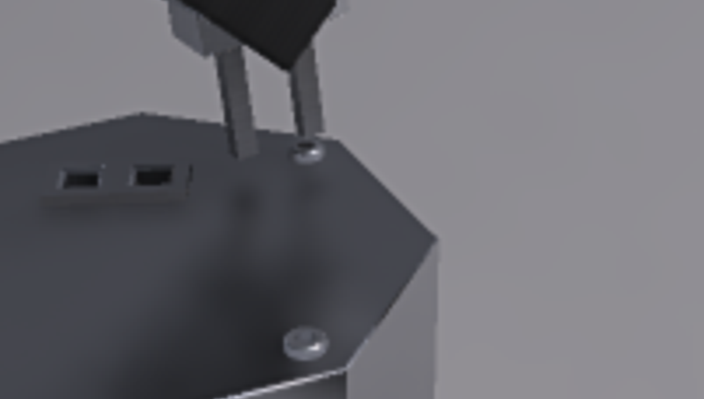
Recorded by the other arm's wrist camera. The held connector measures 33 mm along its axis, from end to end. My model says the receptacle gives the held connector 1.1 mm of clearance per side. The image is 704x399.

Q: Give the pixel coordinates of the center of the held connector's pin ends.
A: [277, 142]

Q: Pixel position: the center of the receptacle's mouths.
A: [116, 176]

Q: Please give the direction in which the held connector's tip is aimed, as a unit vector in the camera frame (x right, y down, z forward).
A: [0.19, 0.83, 0.53]

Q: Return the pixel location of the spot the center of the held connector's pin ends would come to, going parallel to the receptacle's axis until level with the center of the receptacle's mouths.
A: [278, 156]

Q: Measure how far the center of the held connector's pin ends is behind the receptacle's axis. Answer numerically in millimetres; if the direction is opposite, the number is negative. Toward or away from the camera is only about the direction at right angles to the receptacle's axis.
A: 2

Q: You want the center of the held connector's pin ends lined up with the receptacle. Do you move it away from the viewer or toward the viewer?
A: Toward

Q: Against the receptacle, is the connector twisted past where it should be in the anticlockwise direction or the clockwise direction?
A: anticlockwise

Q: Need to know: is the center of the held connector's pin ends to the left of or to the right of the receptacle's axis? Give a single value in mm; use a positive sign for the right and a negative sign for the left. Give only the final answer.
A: 27

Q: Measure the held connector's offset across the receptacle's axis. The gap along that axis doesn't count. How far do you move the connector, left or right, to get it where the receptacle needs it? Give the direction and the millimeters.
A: 27 mm left

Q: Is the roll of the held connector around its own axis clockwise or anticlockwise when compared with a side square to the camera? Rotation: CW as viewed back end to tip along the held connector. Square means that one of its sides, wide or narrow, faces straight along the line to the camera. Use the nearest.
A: Anticlockwise

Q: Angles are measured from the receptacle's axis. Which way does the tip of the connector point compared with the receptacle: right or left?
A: Right

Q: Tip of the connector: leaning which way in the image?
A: Right

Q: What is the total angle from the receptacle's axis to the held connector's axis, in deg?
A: 6.3°
